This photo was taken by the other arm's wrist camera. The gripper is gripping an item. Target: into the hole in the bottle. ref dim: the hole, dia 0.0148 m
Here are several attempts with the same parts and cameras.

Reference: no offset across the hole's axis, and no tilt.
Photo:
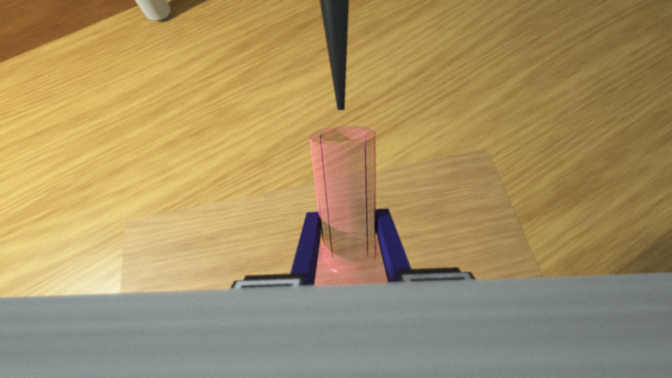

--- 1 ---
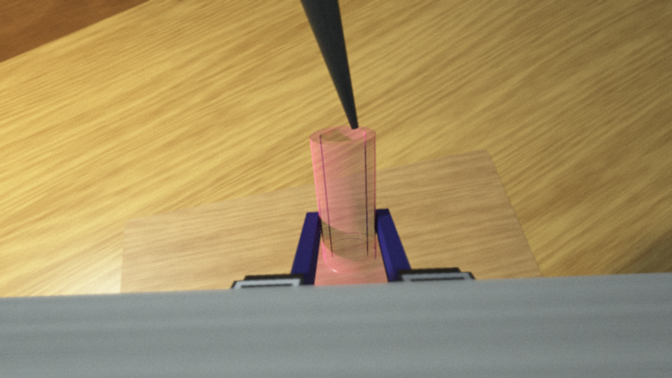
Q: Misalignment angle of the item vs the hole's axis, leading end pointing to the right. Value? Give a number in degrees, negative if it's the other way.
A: +12.6
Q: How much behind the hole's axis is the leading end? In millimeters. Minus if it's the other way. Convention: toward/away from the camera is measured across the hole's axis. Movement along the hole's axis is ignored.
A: -2.8
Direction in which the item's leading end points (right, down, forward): [0.29, 0.79, 0.54]

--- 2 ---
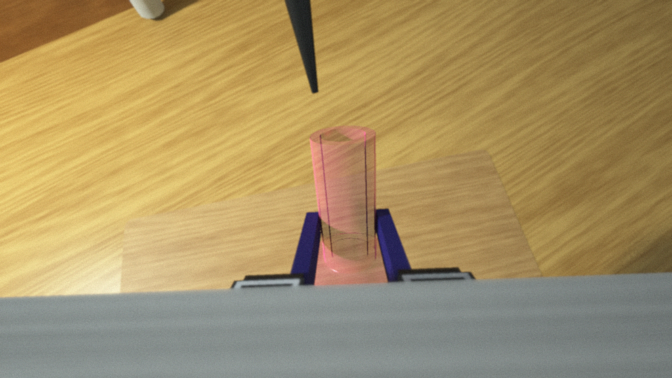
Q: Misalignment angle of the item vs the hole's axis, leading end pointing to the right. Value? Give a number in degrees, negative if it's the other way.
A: +4.9
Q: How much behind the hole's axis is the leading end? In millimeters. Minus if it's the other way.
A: +10.1
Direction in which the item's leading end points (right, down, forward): [0.15, 0.82, 0.55]

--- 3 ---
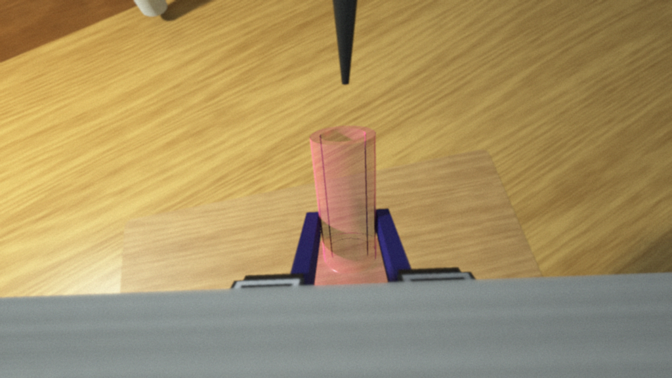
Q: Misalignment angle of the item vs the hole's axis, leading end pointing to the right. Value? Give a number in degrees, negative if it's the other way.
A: -2.5
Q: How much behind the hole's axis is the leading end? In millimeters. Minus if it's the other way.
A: +3.8
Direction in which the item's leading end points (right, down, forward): [0.03, 0.74, 0.67]

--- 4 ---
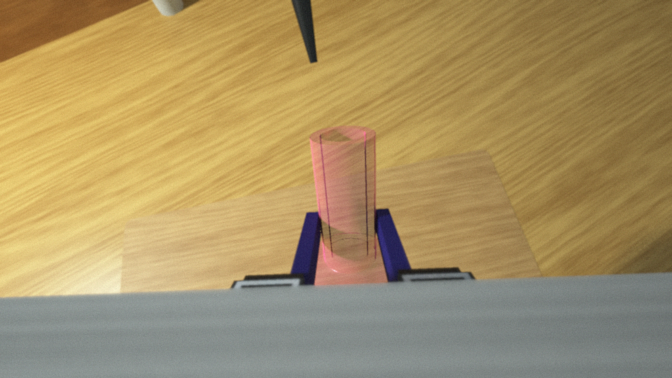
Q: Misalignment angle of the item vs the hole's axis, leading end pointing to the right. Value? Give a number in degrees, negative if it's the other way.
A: +6.6
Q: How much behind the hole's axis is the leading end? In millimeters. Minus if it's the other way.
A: +6.2
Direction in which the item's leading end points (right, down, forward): [0.19, 0.88, 0.43]

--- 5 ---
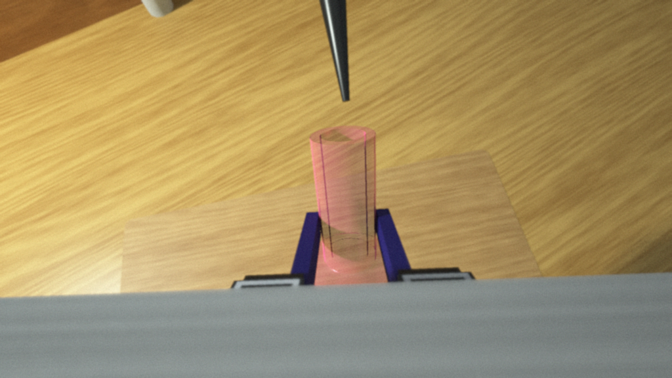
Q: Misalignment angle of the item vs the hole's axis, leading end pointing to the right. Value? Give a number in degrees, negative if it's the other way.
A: +4.5
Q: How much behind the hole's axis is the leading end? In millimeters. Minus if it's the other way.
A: +1.3
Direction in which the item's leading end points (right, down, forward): [0.14, 0.98, 0.12]

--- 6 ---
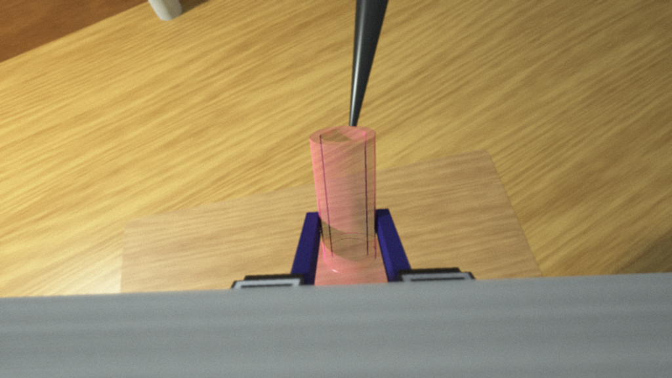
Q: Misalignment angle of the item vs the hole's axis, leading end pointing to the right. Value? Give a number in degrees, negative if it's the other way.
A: -11.9
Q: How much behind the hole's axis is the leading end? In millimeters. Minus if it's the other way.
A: -5.2
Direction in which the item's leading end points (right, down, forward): [-0.15, 0.97, 0.18]

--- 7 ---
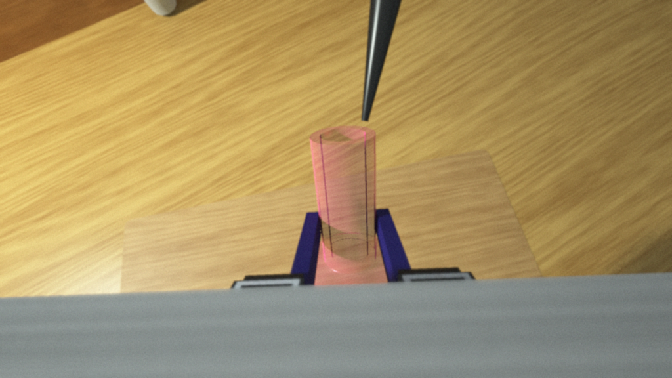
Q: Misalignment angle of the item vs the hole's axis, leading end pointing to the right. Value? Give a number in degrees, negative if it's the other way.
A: -11.9
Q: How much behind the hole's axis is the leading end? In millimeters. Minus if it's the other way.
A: +2.7
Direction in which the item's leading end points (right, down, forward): [-0.15, 0.95, 0.29]
